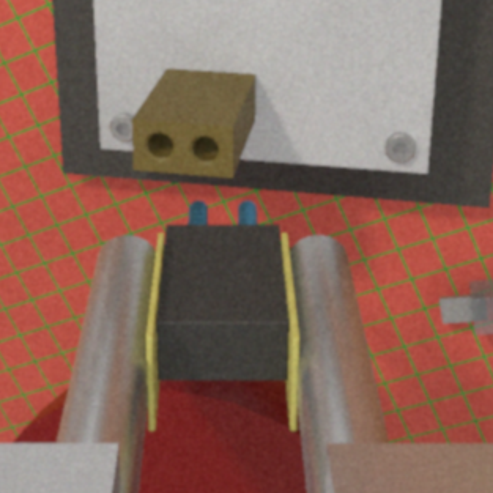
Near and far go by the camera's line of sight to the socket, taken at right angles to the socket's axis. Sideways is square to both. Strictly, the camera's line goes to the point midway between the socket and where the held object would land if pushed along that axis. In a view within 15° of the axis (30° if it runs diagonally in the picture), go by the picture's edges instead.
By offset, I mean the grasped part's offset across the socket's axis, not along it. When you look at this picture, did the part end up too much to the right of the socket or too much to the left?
right
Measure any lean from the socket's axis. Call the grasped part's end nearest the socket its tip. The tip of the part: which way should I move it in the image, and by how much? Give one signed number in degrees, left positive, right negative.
-10°
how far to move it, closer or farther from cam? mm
closer, 1.8 mm
